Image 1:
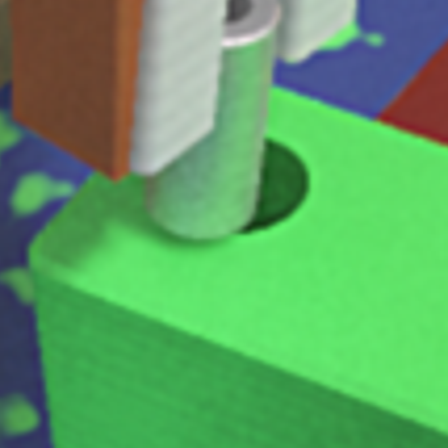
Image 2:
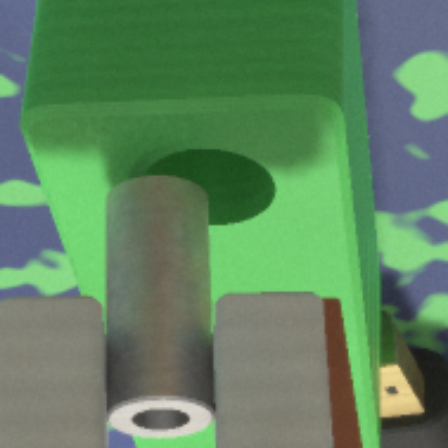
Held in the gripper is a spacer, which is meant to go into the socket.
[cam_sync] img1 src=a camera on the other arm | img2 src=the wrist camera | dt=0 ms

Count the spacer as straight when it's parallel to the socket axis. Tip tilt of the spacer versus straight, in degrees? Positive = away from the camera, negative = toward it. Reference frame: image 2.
-5.6°
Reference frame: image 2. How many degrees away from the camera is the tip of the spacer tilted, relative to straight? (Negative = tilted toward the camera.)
-5.6°
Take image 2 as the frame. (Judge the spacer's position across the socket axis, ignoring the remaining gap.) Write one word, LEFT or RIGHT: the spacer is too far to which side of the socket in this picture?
LEFT
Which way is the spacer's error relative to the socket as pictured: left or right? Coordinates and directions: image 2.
Left
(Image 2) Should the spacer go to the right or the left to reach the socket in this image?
The right
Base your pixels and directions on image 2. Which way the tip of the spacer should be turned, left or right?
It should be turned to the right.
